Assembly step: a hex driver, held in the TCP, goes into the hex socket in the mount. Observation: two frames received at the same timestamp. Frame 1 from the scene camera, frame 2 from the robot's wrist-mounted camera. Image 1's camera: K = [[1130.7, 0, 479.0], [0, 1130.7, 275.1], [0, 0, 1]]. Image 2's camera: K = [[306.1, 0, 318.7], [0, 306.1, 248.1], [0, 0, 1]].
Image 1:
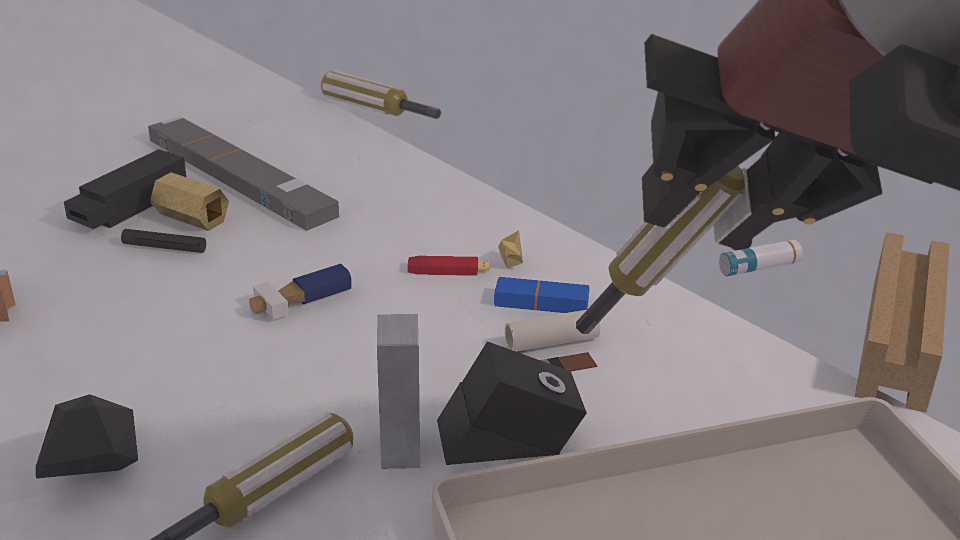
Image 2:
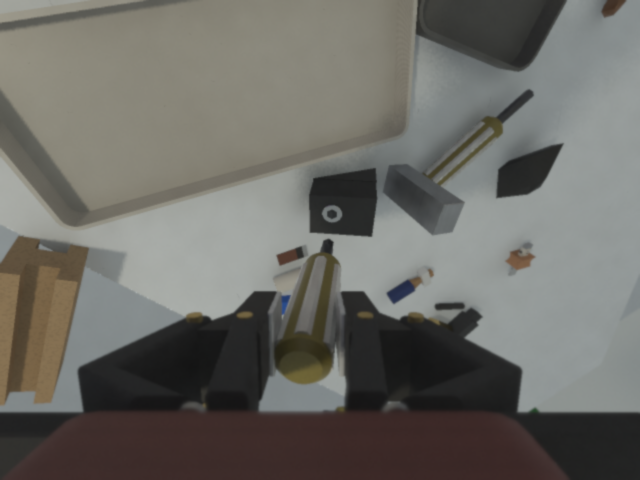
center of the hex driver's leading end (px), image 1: (581, 328)
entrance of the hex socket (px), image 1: (552, 381)
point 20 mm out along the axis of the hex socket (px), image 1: (574, 348)
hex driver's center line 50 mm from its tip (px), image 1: (645, 259)
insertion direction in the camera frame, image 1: [-0.47, 0.79, 0.40]
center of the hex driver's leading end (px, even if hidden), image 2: (328, 243)
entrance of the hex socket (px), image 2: (331, 214)
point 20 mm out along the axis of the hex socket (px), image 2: (329, 230)
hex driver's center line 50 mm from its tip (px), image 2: (319, 281)
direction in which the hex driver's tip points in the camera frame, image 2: [0.11, -0.40, 0.91]
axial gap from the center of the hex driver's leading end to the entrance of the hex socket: 29 mm
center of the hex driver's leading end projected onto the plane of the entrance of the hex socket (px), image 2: (331, 219)
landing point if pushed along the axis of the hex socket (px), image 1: (550, 375)

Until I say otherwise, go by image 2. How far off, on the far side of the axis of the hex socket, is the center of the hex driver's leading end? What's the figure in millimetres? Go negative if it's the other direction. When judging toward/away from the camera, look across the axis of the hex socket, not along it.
+4

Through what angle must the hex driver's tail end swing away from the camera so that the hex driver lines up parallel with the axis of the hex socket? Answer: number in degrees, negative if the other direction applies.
+14

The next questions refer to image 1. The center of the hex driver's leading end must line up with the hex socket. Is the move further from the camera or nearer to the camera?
nearer

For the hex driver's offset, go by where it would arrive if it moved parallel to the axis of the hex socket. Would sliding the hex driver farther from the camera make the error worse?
Yes

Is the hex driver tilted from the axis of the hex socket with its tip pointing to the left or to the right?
left

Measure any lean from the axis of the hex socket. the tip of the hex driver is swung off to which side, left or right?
left
